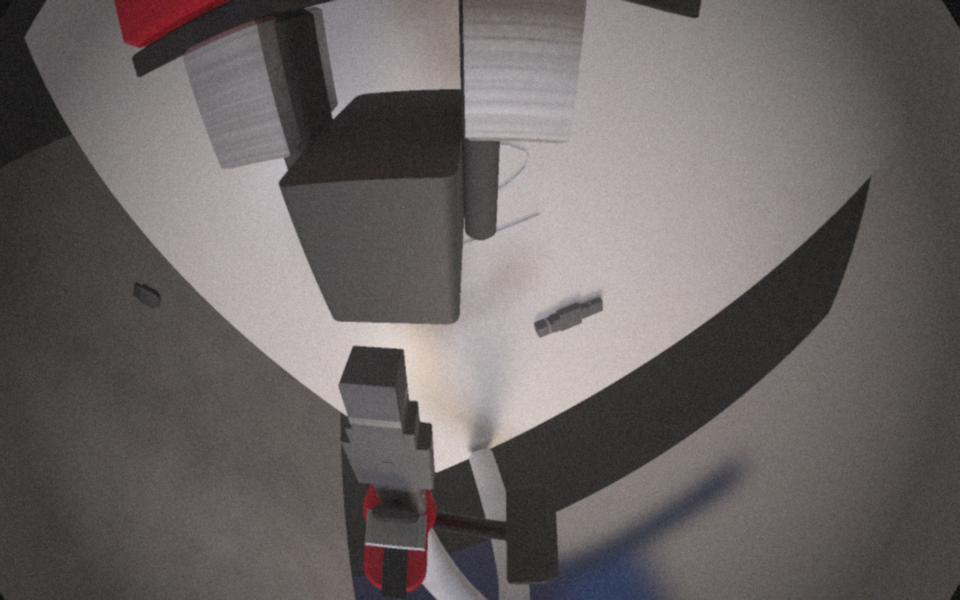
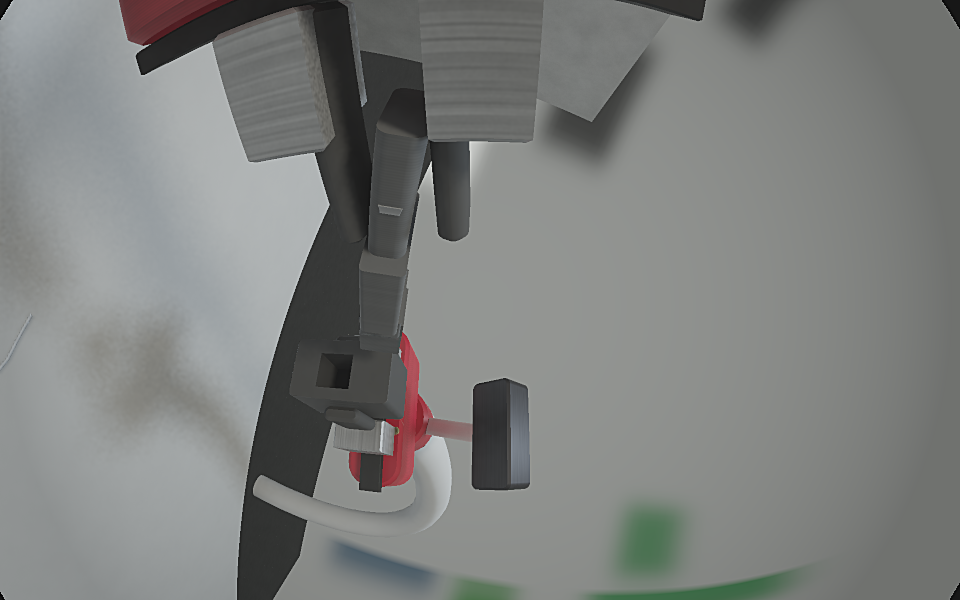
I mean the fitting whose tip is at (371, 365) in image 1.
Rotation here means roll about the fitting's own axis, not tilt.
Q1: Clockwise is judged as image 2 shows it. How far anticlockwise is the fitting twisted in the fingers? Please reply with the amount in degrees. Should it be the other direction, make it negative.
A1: 0

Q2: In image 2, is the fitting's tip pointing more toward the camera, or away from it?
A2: Away

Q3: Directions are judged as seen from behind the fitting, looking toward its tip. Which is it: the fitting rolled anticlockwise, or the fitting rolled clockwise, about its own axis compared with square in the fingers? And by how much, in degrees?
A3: 0 degrees
